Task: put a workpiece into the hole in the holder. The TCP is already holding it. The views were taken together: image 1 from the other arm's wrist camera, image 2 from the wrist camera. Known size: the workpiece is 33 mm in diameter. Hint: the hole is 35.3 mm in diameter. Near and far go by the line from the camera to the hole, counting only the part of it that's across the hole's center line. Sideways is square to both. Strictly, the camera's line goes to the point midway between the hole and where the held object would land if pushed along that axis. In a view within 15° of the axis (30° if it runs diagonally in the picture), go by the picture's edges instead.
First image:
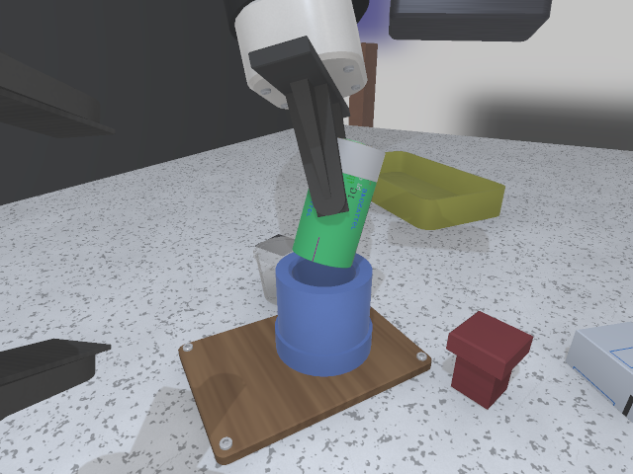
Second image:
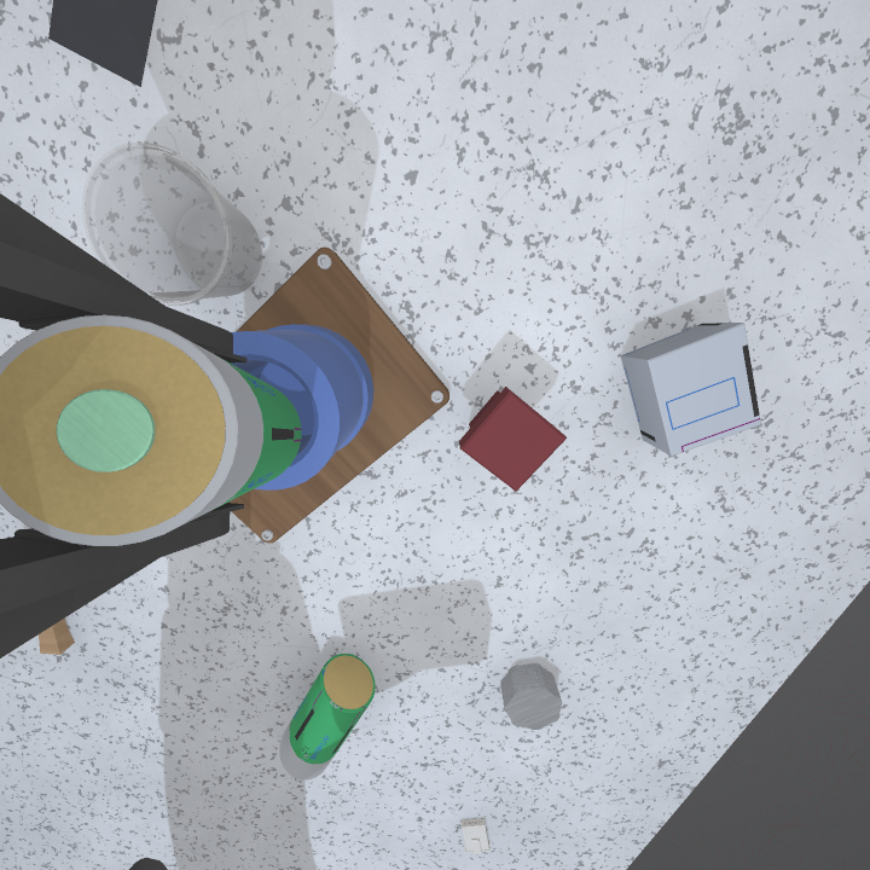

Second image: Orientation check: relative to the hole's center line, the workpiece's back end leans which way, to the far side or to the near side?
near side
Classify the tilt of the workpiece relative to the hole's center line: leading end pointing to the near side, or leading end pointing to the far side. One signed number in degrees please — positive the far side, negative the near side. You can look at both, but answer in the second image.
18.9
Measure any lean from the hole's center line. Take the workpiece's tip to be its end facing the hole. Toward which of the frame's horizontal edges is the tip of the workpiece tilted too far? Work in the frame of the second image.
Toward the bottom edge
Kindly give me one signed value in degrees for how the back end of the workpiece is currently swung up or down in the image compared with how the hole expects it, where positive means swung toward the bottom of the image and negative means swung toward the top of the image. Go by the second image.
-9.0°
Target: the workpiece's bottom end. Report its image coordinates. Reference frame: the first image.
(322, 257)
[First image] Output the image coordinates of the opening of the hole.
(323, 268)
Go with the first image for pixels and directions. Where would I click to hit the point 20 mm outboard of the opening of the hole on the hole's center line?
(324, 234)
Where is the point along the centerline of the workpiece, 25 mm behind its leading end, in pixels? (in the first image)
(334, 212)
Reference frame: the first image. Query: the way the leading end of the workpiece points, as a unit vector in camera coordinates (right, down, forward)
[-0.27, 0.95, 0.18]
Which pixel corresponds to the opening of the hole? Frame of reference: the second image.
(258, 415)
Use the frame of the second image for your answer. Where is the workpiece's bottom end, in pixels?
(245, 433)
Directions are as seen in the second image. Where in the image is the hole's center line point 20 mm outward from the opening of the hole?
(222, 433)
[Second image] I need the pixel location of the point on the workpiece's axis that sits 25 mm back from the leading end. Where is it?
(212, 432)
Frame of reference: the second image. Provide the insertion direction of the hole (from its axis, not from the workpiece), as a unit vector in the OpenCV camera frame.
[0.02, -0.29, 0.96]
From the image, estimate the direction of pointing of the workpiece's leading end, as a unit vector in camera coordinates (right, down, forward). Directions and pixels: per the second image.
[-0.20, 0.00, 0.98]
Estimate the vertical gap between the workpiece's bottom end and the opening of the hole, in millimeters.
8.3 mm
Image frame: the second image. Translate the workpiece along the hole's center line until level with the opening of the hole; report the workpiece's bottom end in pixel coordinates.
(258, 425)
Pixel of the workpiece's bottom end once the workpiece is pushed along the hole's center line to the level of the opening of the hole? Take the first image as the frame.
(321, 270)
